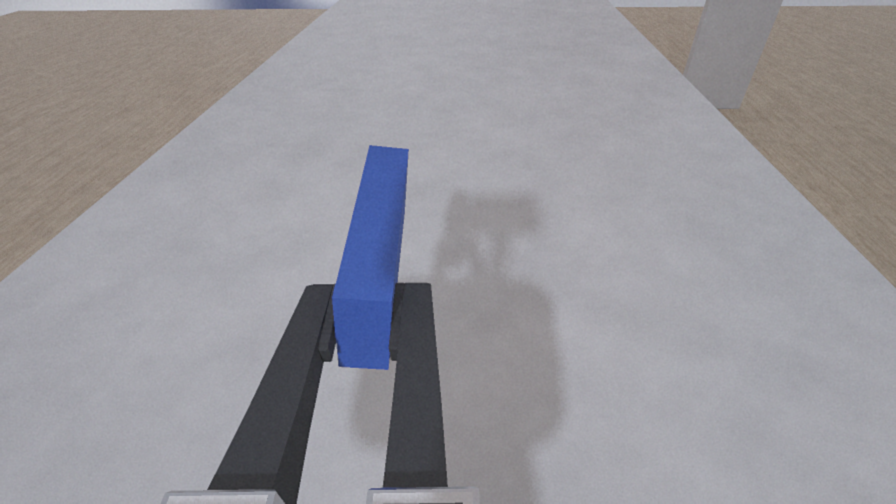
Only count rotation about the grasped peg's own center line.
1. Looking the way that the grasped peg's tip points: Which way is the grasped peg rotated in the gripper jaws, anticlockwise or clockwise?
Clockwise
